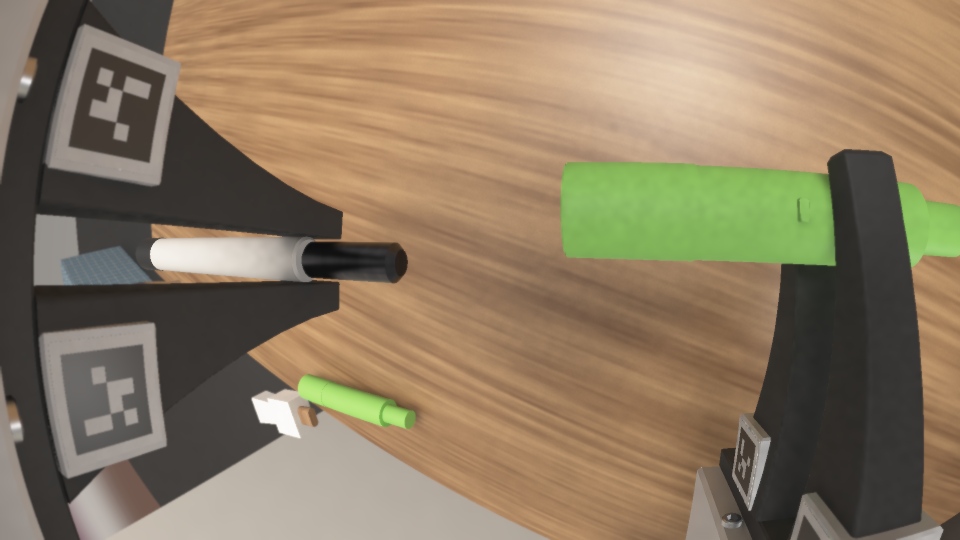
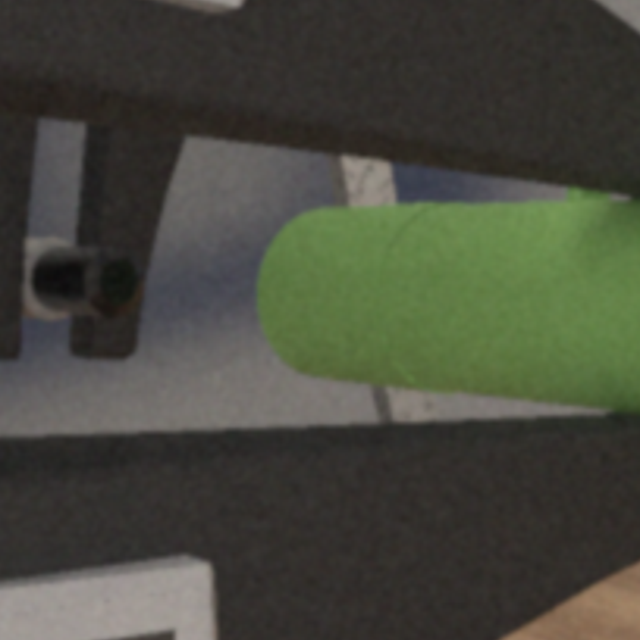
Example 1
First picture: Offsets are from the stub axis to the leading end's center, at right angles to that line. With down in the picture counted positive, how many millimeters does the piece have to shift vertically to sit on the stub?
9.7 mm

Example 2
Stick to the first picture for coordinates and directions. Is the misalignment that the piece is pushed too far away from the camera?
Yes

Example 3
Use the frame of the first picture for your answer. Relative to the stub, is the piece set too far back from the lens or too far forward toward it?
Too far back from the lens, 0.9 mm.
